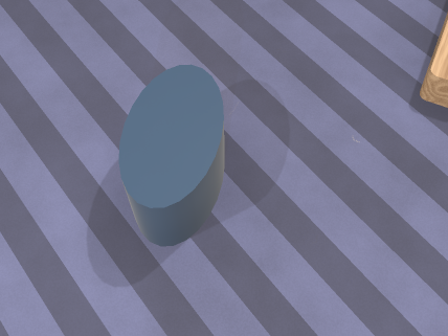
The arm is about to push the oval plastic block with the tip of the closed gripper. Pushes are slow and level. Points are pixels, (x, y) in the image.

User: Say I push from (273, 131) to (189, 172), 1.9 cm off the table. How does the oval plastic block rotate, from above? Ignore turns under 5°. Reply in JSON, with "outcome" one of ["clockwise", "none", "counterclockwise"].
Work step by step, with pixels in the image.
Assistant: In the image, it goes mostly left.
The center of mass is at (176, 154).
The push's line passes below the center of mass.
Pushing left, below the center of mass, turns it clockwise.
Answer: {"outcome": "clockwise"}
